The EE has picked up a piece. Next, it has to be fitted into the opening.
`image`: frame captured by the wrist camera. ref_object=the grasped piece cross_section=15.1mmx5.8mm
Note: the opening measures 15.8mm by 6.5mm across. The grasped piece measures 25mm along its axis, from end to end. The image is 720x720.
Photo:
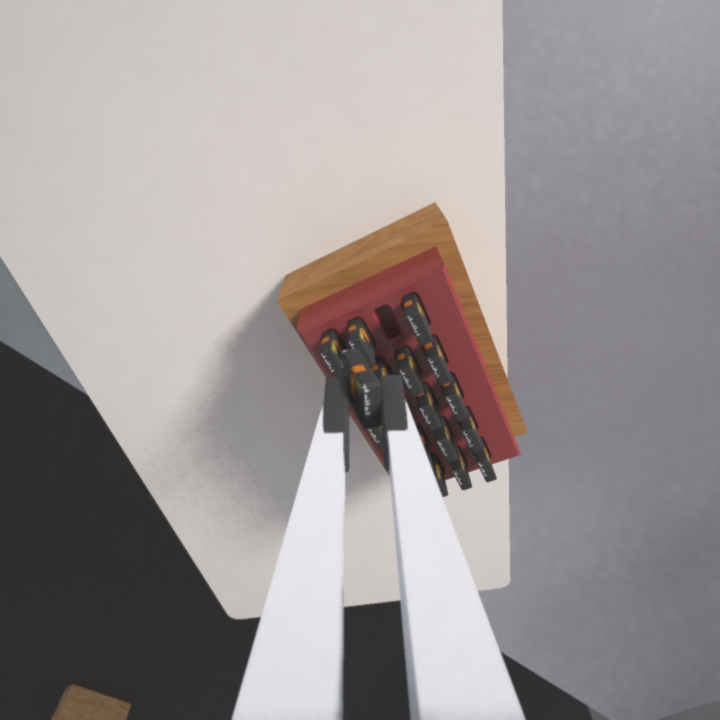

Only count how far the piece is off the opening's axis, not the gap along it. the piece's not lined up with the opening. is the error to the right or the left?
to the left
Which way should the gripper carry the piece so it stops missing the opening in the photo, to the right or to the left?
It should carry it to the right.
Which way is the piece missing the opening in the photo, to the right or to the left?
It's missing it to the left.
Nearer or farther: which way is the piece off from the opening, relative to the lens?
Nearer
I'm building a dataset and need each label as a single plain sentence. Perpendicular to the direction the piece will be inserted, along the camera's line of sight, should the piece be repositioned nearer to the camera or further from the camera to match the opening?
It should be repositioned further from the camera.
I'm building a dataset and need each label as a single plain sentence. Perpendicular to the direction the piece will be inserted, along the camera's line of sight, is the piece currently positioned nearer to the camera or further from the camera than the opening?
It is positioned nearer to the camera.
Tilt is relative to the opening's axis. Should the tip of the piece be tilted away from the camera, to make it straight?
No
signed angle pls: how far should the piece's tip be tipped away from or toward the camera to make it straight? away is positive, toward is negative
-5°
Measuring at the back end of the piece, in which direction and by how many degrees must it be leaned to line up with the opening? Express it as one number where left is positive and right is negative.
+15°
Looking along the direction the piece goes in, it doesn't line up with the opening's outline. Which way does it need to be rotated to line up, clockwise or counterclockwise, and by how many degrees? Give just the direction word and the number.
counterclockwise 24
